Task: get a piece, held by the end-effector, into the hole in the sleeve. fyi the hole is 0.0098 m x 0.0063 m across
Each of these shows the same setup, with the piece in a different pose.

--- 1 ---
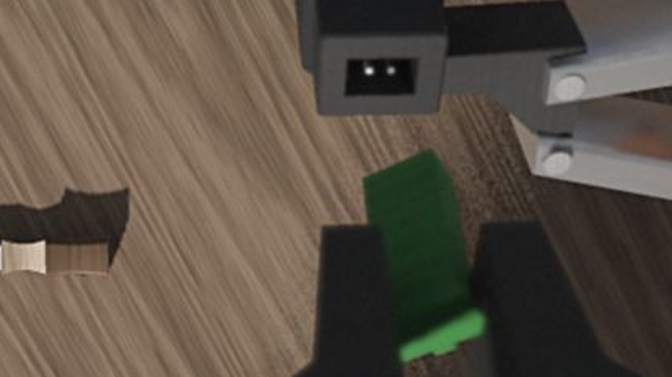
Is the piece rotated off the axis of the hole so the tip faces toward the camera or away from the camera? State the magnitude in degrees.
0°
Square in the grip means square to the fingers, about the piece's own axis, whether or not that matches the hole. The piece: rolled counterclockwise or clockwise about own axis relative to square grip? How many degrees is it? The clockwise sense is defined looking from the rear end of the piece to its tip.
31° counterclockwise
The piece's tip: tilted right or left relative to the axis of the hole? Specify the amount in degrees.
2° right
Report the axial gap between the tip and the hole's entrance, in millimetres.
23.9

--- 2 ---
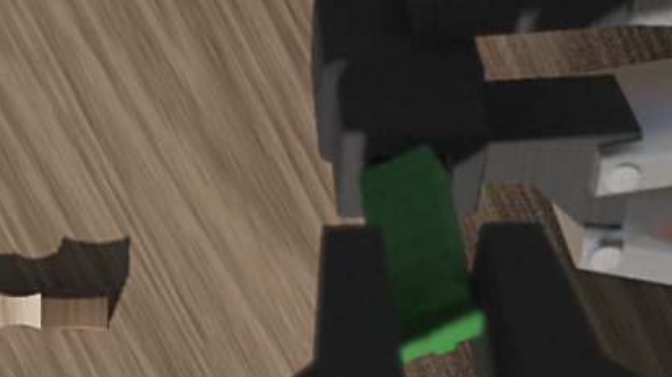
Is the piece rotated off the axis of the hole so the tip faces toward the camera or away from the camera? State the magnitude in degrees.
2° toward
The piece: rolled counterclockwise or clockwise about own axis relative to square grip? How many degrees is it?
31° counterclockwise
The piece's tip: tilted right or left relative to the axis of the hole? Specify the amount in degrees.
0°
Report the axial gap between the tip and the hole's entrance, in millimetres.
0.3
